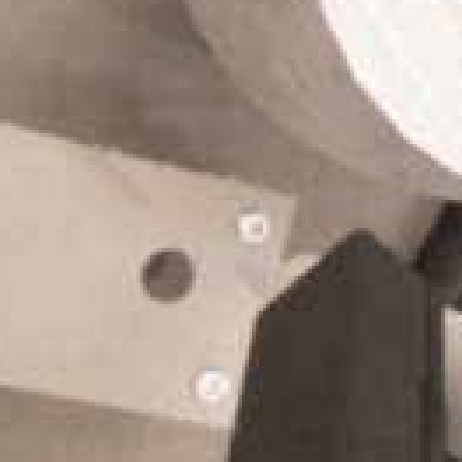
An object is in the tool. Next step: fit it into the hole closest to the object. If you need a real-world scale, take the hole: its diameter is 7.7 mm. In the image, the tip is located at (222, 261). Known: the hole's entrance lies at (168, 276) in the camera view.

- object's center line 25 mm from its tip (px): (273, 287)
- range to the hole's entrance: 22.9 cm
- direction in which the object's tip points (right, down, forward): [-0.36, 0.05, 0.93]
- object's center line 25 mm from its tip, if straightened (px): (273, 287)
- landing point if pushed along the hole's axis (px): (193, 246)

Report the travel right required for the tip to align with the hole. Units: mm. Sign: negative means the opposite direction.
-4

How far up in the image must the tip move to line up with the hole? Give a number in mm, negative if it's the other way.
-4

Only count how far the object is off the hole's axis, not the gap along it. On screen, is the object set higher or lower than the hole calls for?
higher

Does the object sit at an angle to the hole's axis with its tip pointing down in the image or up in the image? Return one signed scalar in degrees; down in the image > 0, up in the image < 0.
0
